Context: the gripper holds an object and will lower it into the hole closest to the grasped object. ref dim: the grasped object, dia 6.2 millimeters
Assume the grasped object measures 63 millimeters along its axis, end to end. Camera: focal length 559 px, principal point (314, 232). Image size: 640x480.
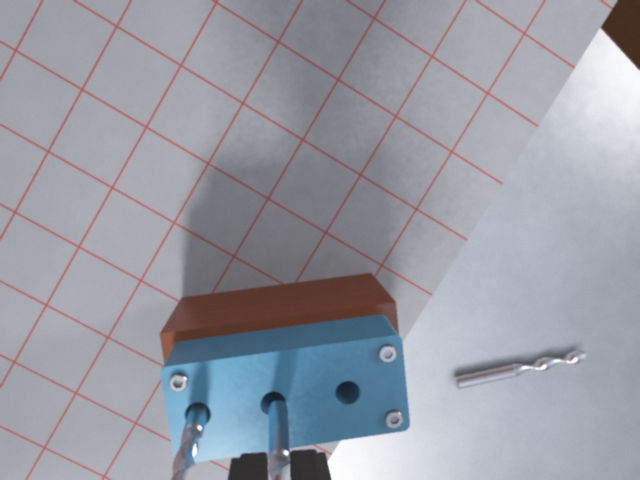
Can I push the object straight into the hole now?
No. Swing the object's back end 3 deg toward the viewer, pivoting on its leading end. Shift the object 1.5 mm to the left. Then push it straight in.
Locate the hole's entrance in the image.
(273, 403)
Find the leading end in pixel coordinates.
(278, 408)
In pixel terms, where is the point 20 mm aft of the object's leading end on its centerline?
(279, 442)
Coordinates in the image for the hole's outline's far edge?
(273, 415)
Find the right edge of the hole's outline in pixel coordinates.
(285, 403)
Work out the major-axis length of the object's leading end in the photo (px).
15 px
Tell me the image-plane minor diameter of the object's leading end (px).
14 px
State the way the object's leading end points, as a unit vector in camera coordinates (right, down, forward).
[-0.08, -0.19, 0.98]
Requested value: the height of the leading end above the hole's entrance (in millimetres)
2.9 mm
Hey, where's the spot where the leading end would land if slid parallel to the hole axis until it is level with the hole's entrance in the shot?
(278, 404)
